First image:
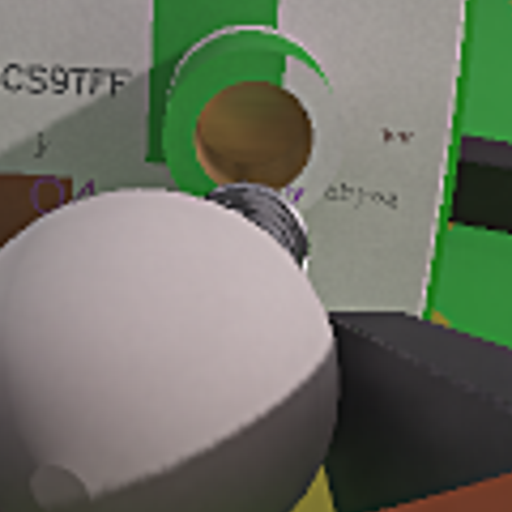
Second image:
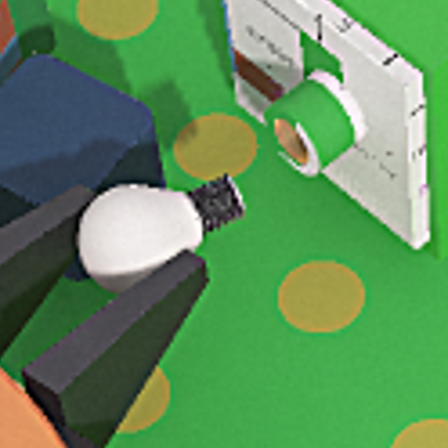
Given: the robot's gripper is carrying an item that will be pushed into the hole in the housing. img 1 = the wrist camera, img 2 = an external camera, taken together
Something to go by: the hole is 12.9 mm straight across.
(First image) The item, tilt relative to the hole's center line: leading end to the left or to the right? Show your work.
Leading end at (250, 241)
30 mm back along its center line: (129, 402)
If it were straight, that would be at (263, 408)
The difference has a component of 134.1 px to the left
At about 15.19 px/mm, that's 134.1 / 15.19 = 8.8 mm
Its rear end leans asin(8.8 / 30) = 17° that way, so its leading end points to the right
Final answer: Right
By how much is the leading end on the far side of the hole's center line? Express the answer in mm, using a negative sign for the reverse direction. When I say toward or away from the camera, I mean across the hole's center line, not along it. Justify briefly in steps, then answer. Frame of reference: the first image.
The first image: leading end at (250, 241), hole at (254, 139)
The second image: leading end at (236, 195), hole at (291, 141)
Let g be the gap along the axis, d the offset away from the first image's camera, and s the offset to the right in the first image
s ≈ -1.6 mm
In the first image it looks 9.2 mm out along the axis: 0.27 g + 0.96 d + 0.03 s = 9.2
In the second image it looks 18.6 mm out along the axis: 0.92 g + 0.28 d - 0.27 s = 18.6
Solving: g = 18.4 mm, d = 4.5 mm
Final answer: 4.5
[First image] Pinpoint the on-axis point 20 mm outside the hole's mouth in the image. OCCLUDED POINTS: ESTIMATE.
(262, 199)
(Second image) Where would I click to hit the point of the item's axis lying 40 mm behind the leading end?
(87, 263)
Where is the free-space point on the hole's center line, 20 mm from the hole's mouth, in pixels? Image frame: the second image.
(231, 188)
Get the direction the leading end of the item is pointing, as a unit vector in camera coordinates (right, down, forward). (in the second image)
[0.89, -0.44, 0.15]
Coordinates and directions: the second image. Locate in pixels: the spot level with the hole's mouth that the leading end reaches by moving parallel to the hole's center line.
(291, 152)
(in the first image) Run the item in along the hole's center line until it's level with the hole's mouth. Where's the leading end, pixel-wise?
(244, 180)
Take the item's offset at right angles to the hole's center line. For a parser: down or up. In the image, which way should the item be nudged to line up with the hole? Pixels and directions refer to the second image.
up
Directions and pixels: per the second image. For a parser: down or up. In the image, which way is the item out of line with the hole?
down
